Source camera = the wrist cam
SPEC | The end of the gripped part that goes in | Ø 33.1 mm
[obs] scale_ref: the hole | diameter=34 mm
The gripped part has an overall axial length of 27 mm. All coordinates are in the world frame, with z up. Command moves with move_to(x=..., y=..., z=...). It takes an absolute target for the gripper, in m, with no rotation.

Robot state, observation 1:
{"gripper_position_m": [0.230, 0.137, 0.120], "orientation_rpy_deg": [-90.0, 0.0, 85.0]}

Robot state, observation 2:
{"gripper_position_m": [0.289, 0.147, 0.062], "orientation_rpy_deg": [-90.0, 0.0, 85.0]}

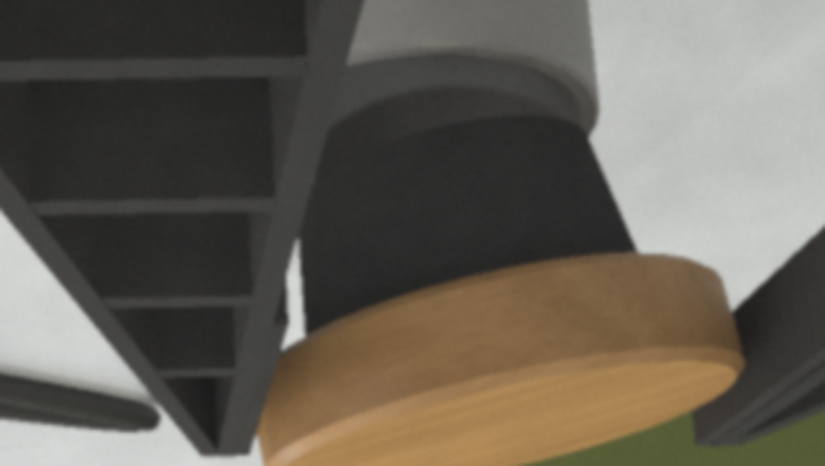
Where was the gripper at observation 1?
[0.230, 0.137, 0.120]
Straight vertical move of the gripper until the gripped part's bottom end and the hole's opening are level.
move_to(x=0.289, y=0.147, z=0.059)
